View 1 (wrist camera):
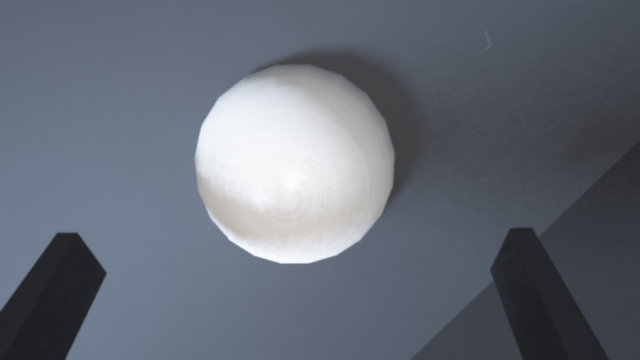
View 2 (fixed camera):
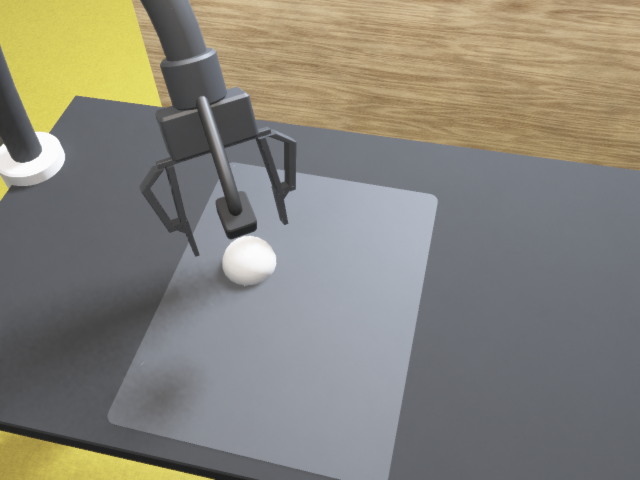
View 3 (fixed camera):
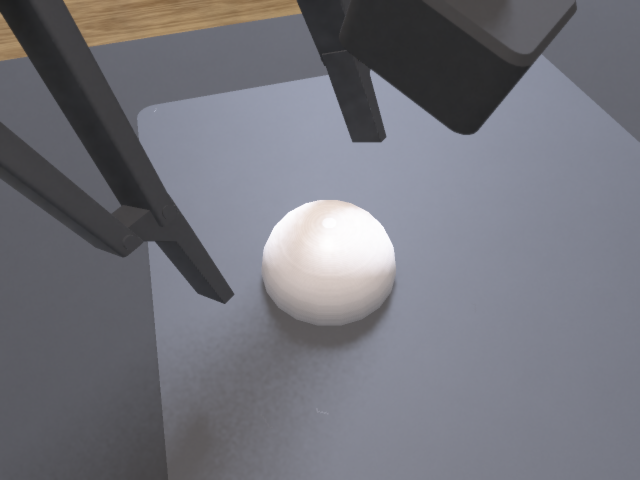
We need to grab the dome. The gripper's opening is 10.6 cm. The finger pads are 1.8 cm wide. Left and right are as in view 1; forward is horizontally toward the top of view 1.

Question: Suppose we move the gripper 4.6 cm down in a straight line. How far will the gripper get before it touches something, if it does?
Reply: About 3.4 cm
